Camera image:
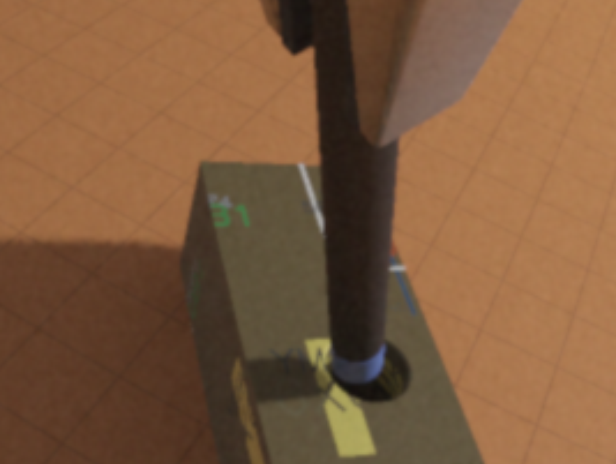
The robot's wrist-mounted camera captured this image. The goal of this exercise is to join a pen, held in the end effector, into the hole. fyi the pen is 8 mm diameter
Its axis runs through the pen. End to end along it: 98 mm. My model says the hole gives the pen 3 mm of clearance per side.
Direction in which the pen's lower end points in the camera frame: [0.01, 0.52, 0.85]
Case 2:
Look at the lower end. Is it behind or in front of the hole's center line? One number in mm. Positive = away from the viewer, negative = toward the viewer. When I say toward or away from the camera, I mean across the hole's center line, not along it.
-3
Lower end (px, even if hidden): (356, 361)
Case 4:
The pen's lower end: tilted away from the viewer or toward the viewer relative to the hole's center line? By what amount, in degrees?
23.4° away
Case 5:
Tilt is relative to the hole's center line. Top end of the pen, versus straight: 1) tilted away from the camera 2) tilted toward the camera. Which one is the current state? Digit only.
2
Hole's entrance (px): (367, 366)
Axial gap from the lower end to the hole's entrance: 3 mm
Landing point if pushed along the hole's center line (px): (351, 374)
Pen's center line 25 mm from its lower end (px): (357, 293)
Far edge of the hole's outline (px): (379, 338)
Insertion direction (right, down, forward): [-0.25, 0.75, 0.61]
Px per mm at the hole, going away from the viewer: 4.6
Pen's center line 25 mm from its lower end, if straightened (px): (404, 246)
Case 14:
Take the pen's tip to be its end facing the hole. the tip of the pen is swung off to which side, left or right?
right
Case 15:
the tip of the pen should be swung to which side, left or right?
left
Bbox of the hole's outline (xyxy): [325, 333, 409, 401]
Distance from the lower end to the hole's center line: 4 mm
